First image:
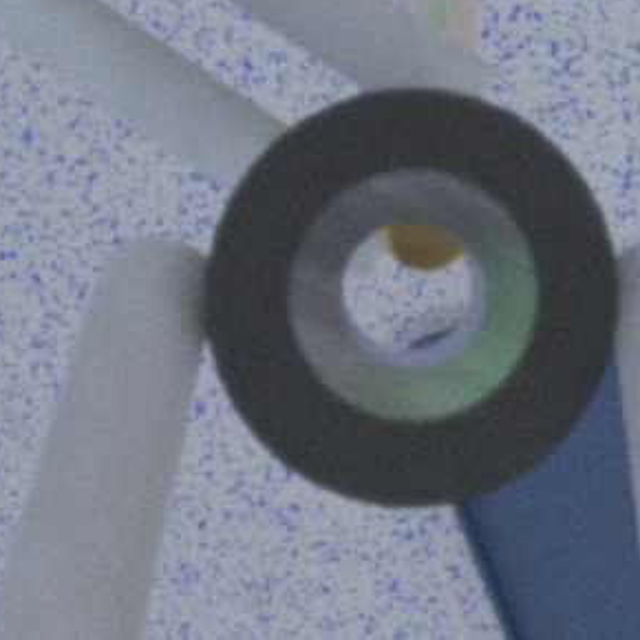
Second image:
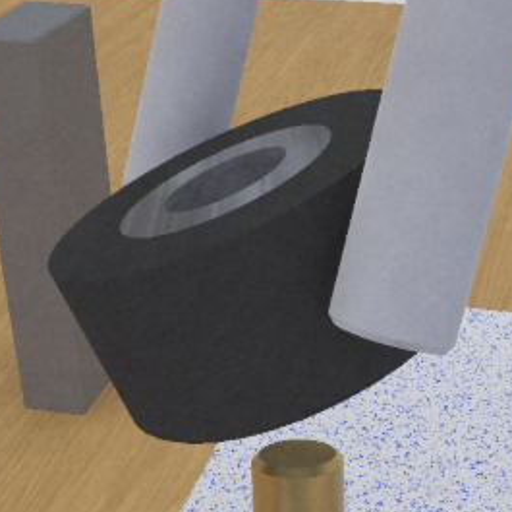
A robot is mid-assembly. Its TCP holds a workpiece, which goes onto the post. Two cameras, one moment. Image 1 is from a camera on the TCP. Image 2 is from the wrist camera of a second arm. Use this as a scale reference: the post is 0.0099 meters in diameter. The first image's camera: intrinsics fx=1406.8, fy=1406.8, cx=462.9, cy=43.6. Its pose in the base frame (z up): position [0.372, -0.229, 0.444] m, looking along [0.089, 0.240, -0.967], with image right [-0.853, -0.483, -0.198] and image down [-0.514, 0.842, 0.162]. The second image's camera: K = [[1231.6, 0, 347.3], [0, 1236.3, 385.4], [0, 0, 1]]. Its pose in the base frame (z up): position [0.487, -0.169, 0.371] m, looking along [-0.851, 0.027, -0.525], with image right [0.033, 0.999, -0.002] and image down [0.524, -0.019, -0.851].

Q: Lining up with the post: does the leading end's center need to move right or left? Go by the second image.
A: left
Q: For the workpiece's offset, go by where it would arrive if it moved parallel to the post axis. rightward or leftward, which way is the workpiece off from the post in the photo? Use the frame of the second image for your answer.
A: rightward
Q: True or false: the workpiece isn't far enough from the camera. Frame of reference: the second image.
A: True
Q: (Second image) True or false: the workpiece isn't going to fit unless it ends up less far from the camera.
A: False
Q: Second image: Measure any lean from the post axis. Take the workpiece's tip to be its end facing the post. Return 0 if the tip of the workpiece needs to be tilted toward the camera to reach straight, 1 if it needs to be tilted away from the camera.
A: 0
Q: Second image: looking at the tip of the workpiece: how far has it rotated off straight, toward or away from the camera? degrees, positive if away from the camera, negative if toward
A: +8°
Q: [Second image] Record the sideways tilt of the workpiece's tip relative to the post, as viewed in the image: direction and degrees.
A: Right, 22°
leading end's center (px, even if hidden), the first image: (407, 285)
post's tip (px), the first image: (425, 235)
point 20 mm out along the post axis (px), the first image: (420, 317)
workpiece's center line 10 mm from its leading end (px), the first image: (410, 290)
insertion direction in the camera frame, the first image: [0.00, -0.27, 0.96]
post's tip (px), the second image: (297, 453)
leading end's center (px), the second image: (300, 337)
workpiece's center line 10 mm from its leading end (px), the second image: (259, 252)
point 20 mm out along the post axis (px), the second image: (292, 268)
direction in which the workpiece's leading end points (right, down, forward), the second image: [0.39, 0.82, 0.42]
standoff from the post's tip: 13.2 mm
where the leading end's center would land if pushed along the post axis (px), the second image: (303, 458)
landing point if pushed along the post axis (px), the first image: (412, 234)
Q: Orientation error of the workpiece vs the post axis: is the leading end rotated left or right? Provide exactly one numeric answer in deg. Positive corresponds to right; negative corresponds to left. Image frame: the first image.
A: -2
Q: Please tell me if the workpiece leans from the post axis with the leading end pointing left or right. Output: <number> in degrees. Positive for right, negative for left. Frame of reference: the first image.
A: -2
